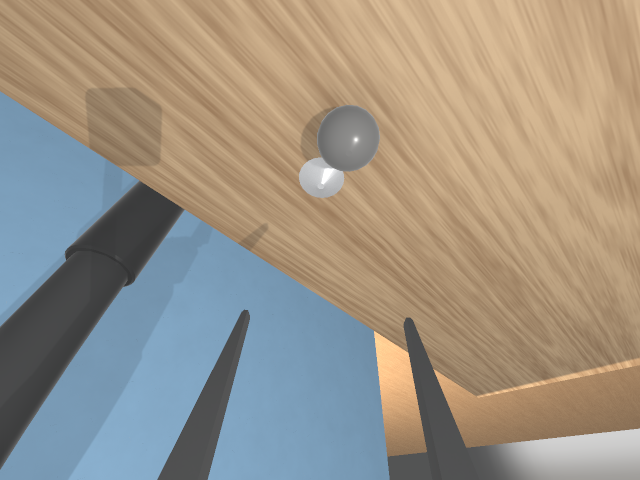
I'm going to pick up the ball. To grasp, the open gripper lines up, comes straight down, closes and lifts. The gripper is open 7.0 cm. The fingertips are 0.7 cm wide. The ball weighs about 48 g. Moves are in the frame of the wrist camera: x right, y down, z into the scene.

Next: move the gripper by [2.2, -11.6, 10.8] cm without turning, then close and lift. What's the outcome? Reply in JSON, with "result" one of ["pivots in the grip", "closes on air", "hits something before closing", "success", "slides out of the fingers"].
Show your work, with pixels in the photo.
Open fingertips: [307, 143] and [390, 145]
Their height above the table: 3.3 cm
Way in: clear.
The fingers overlap it by 2.1 cm from their tips.
Width at the pads: 5.0 cm
Once gripped, the pads press on it about 10° from head-on.
Weight: about 48 g
Center of mass: [347, 139], 0.2 cm horizontally from the middle of where it's gripped
The pads can hold that.
Answer: {"result": "success"}

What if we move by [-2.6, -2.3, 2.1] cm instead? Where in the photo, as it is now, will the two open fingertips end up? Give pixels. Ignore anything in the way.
[209, 260] and [342, 265]
